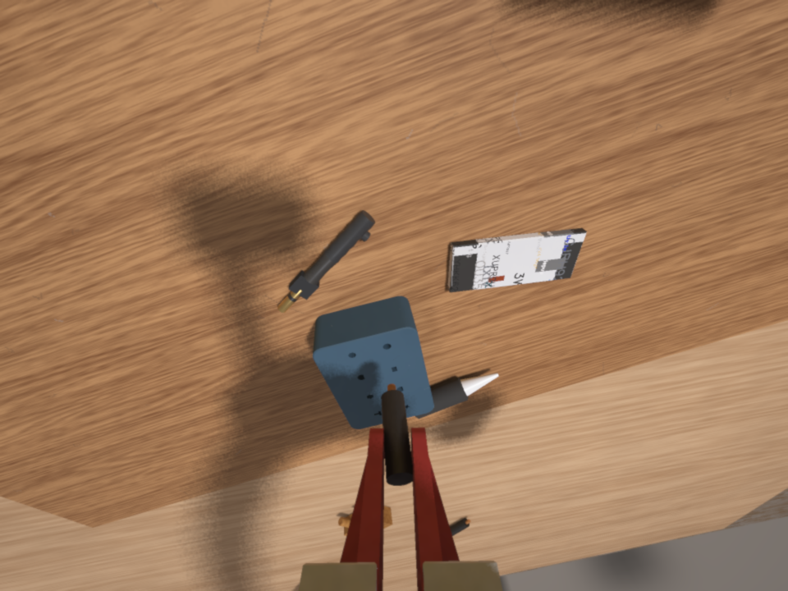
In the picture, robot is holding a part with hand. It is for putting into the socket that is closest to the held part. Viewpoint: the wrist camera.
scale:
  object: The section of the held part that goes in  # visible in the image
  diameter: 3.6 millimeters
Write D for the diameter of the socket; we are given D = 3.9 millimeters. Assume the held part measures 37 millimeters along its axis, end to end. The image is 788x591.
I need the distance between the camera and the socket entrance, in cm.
15.4 cm

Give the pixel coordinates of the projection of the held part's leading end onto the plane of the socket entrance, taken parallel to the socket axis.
(385, 346)

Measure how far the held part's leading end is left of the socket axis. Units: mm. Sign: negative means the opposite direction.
+0.9

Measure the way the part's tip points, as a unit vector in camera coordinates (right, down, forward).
[-0.08, -0.60, 0.80]

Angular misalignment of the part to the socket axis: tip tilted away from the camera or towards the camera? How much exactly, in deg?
away, 1 degree

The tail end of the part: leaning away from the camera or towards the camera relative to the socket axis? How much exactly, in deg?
towards, 1 degree

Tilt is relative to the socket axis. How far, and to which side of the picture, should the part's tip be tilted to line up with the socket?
3° to the left

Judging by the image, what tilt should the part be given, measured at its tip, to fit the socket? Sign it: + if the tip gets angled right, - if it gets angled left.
-3°

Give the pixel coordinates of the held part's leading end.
(391, 386)

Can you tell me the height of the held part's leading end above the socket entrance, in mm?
22.9 mm

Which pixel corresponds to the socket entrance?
(387, 346)
